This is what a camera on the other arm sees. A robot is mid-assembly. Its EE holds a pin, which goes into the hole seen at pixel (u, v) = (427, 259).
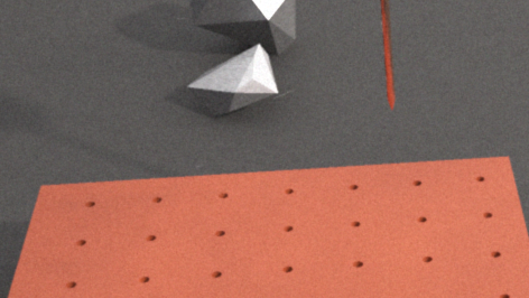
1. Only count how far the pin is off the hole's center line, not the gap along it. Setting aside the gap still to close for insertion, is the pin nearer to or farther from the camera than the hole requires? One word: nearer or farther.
farther

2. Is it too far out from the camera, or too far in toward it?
Too far out from the camera, 34.5 mm.

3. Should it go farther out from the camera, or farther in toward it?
Farther in toward the camera, 34.5 mm.

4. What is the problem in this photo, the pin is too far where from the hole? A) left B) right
A

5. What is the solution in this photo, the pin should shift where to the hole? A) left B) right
B
